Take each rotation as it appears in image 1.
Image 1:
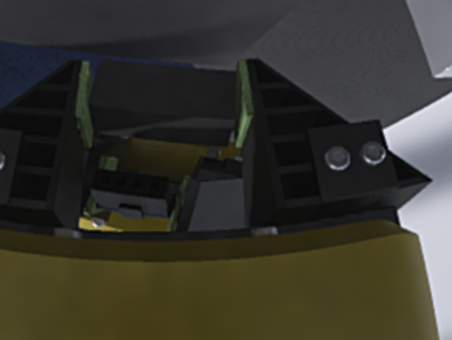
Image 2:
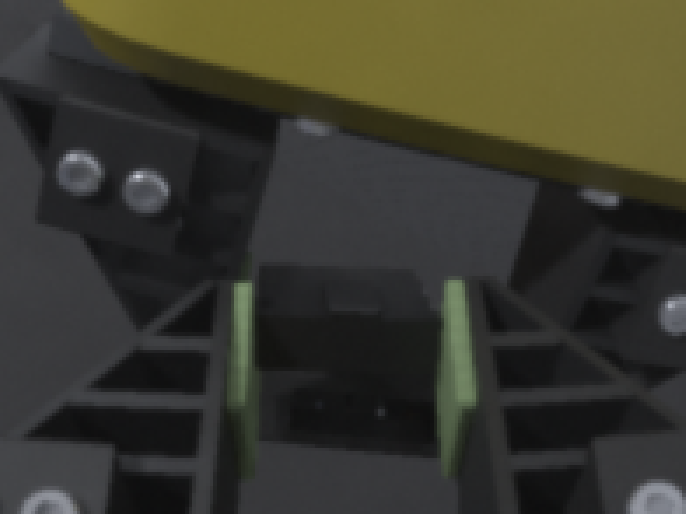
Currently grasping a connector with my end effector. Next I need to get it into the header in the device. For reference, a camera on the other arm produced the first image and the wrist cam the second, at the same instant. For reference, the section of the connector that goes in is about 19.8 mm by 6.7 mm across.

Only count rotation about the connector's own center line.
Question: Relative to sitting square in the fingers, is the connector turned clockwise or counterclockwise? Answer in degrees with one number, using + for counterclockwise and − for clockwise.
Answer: 6
